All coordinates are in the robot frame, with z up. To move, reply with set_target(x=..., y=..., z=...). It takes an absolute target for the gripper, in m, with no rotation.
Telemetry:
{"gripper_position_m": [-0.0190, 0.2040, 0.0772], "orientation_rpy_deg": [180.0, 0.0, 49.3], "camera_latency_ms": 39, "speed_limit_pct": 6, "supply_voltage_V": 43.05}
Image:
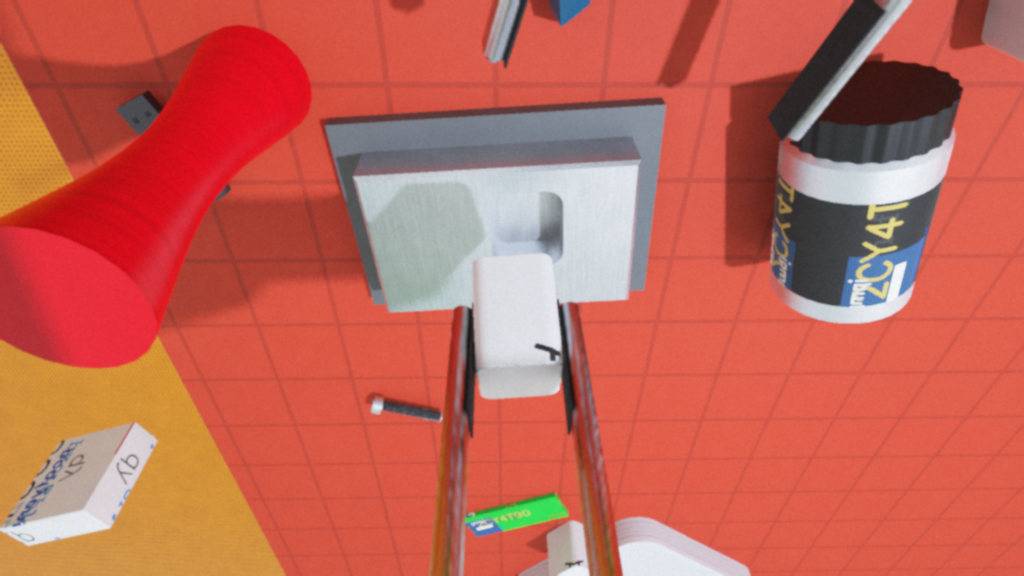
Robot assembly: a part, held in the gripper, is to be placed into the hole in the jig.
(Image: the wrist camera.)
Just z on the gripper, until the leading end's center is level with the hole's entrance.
set_target(x=-0.0190, y=0.2040, z=0.0352)
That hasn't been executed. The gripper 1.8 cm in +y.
set_target(x=-0.0190, y=0.2220, z=0.0772)
